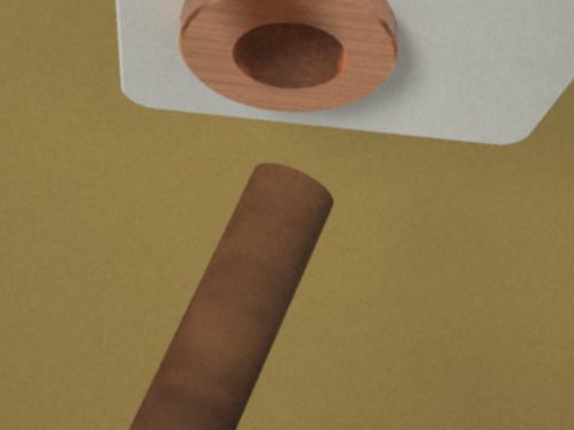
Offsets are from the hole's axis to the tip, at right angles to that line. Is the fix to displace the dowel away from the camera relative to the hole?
No

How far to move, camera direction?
14.3 mm toward the camera.

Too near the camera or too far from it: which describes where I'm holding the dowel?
Too far from it.

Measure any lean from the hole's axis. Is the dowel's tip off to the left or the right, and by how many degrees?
The right, 22°

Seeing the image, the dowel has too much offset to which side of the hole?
The right

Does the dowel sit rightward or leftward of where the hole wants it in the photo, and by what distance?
Rightward, 0.6 mm
